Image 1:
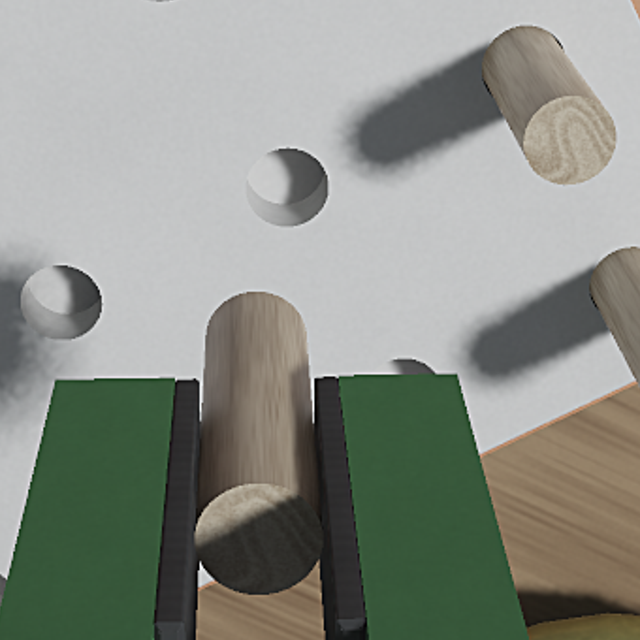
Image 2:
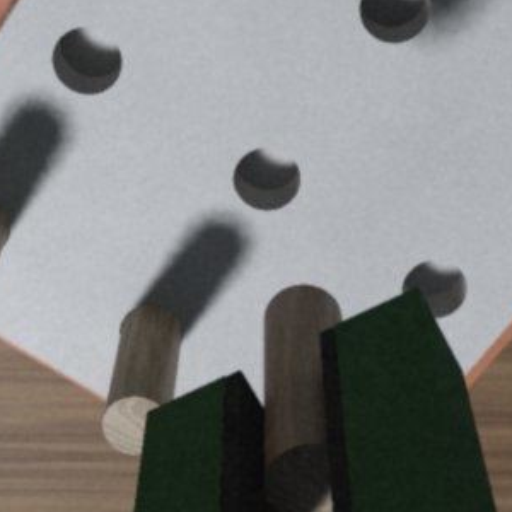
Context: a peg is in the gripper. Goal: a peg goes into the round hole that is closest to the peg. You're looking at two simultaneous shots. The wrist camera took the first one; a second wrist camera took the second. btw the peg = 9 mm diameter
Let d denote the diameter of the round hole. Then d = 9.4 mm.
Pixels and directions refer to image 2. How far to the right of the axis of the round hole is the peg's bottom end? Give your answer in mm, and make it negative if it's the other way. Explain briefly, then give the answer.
Tip at (303, 319), round hole at (266, 179)
Gap along the axis ≈ 44.7 mm
Pushed straight in, it lands at (299, 175)
Its miss has a component of 32.7 px to the right
Scale that way ≈ 7.16 px/mm
Offset = 32.7 / 7.16 = 4.6 mm
Answer: 4.6
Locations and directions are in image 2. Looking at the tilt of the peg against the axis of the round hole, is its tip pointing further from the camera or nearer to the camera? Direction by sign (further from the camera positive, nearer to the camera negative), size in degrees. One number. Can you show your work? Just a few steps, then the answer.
Tip at (303, 319)
30 mm back along its center line: (310, 459)
If it were straight, that would be at (306, 459)
The difference has a component of 0.6 px nearer to the camera
At about 8.79 px/mm, that's 0.6 / 8.79 = 0.1 mm
Its back end leans asin(0.1 / 30) = 0° that way
Answer: 0
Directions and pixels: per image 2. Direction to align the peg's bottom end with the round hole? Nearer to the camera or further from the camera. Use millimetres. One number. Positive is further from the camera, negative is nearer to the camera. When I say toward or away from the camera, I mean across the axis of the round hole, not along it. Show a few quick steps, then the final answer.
Image 2: tip at (303, 319), round hole at (266, 179)
Image 1: tip at (256, 338), round hole at (287, 187)
Let g be the gap along the axis, d the offset away from image 2's camera, and s the offset to the right in image 2
s ≈ 4.6 mm
In image 2 it looks 15.8 mm out along the axis: 0.37 g + 0.93 d - 0.03 s = 15.8
In image 1 it looks 12.9 mm out along the axis: 0.33 g - 0.79 d - 0.51 s = 12.9
Solving: g = 44.7 mm, d = -0.6 mm
Answer: 0.6
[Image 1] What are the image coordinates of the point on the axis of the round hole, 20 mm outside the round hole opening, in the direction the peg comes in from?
(294, 252)
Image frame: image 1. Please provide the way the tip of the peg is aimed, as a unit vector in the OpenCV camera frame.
[-0.02, -0.38, 0.93]
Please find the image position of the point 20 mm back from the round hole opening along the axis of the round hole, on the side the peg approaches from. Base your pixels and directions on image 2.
(265, 237)
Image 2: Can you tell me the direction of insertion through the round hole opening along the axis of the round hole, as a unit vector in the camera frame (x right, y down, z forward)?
[0.01, -0.46, 0.89]
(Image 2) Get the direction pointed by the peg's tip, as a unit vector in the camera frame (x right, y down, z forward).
[0.00, -0.46, 0.89]
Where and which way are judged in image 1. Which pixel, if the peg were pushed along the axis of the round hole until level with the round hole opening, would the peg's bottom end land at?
(248, 175)
